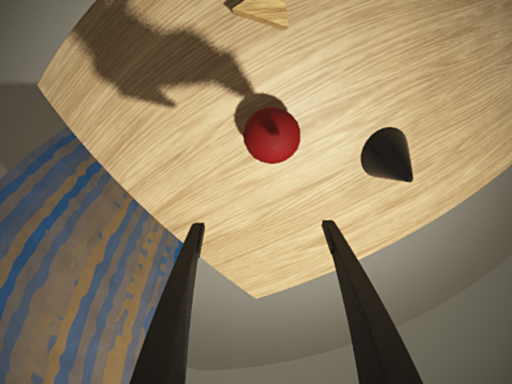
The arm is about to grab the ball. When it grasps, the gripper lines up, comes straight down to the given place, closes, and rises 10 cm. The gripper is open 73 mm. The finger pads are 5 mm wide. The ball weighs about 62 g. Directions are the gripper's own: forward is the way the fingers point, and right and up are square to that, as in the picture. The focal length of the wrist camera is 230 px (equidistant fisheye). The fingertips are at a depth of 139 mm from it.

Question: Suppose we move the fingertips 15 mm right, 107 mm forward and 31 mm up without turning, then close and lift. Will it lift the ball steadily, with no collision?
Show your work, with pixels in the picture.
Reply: Open fingertips: (235, 119) and (311, 120)
Their height above the table: 38 mm
Way in: clear.
The fingers overlap it by 14 mm from their tips.
They meet a corner or a slope.
That's too steep for friction to hold.
Answer: No
